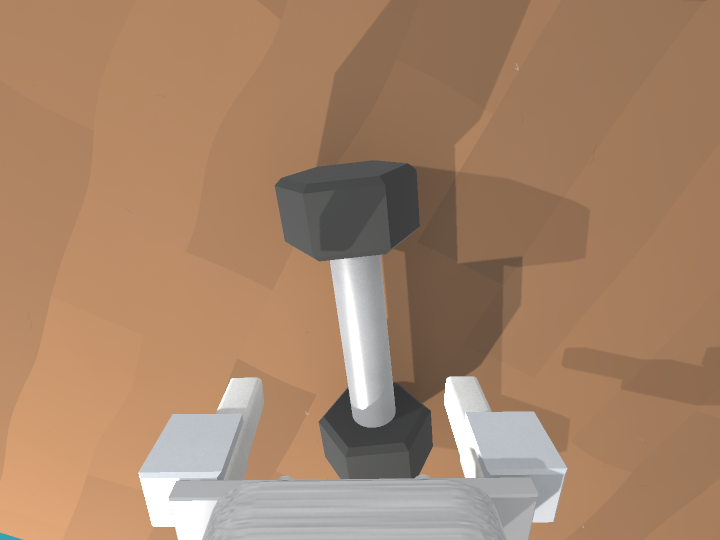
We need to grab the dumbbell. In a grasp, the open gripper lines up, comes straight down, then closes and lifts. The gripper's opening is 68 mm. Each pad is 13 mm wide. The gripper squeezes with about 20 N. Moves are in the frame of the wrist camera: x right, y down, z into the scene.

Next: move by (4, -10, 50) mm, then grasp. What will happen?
It slips out of the fingers as they lift.

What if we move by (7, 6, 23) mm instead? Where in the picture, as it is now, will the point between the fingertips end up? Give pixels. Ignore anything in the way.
(372, 389)

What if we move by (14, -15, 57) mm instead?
(382, 328)

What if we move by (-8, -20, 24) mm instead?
(336, 327)

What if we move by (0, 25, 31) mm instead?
(355, 424)
